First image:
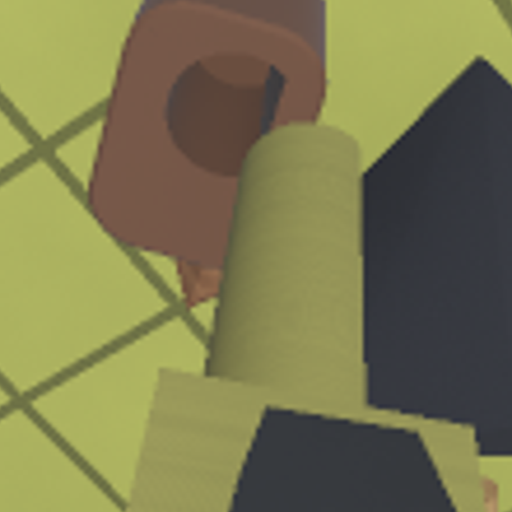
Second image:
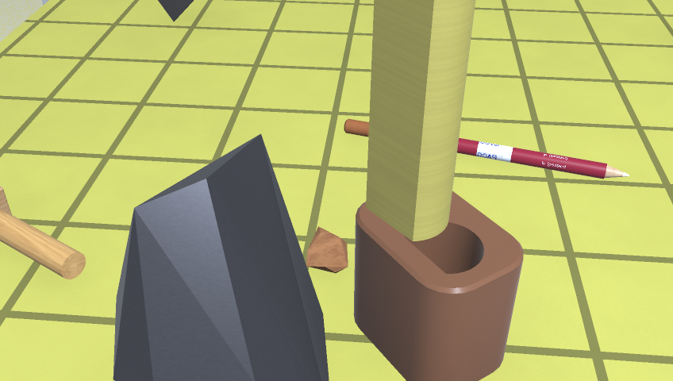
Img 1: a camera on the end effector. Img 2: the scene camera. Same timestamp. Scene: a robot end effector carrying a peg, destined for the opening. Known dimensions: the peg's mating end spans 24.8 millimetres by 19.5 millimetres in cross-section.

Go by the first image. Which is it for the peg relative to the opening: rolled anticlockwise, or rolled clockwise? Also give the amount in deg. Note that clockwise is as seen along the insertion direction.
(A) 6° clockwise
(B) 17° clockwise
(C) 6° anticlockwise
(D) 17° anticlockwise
C

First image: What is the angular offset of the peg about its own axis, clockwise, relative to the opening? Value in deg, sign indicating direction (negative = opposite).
-6

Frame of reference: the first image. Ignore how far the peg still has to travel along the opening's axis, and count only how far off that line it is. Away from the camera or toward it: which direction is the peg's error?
Away from the camera.

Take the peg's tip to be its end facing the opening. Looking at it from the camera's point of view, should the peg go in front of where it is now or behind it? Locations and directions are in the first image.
front

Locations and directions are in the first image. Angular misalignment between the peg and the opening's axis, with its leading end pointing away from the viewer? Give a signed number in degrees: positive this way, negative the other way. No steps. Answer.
0

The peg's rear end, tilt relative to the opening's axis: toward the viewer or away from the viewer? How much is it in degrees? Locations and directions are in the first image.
0°

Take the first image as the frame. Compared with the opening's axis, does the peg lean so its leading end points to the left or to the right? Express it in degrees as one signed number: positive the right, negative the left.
1

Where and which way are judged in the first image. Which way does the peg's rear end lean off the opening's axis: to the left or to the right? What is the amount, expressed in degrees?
1° left
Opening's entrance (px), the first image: [233, 116]
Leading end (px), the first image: [307, 185]
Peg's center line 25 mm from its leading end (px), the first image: [303, 257]
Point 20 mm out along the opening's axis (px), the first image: [225, 161]
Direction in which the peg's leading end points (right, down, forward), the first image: [0.05, -0.49, 0.87]
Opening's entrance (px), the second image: [443, 246]
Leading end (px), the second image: [406, 215]
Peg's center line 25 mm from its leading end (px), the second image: [412, 141]
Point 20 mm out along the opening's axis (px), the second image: [448, 195]
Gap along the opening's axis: 18.5 mm
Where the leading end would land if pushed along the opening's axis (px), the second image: [403, 262]
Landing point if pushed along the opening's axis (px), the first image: [308, 142]
